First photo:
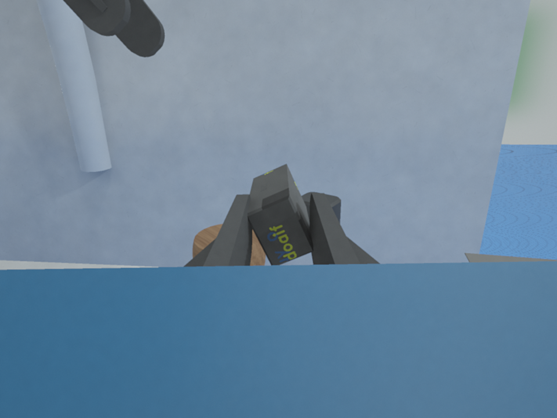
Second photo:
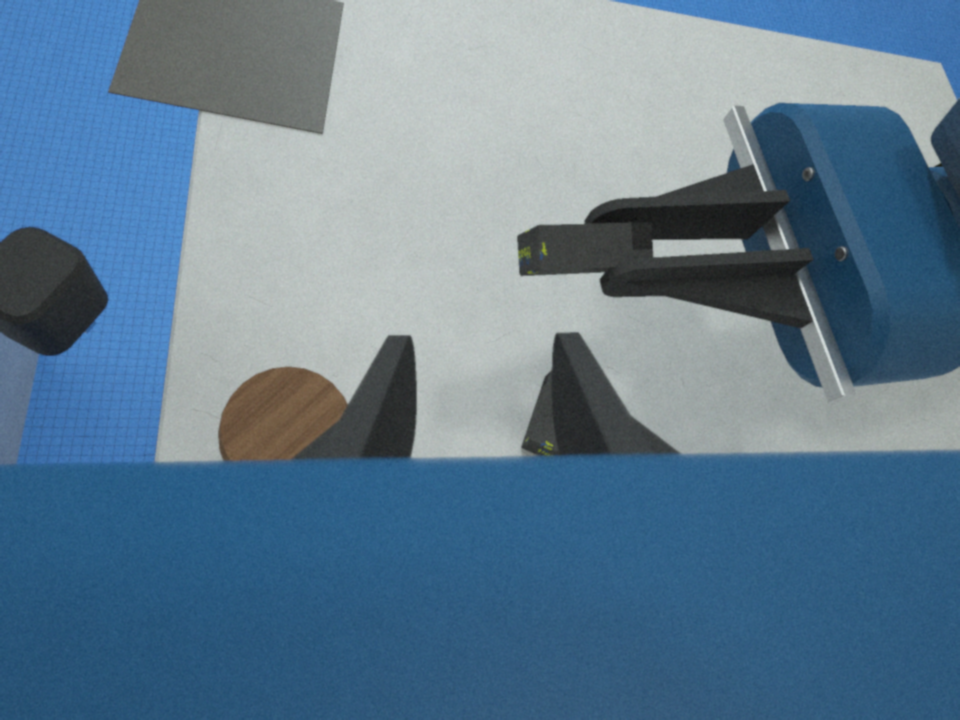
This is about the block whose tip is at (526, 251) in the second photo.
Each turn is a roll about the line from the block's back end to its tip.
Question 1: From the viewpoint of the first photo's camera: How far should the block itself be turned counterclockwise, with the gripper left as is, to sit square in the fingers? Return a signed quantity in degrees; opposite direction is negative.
-23
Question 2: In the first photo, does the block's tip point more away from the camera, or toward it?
Away
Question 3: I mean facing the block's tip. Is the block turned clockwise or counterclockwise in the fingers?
Clockwise
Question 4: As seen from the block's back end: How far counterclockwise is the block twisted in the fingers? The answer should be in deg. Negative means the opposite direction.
23
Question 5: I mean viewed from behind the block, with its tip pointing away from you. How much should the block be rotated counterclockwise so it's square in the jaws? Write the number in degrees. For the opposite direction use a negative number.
-23
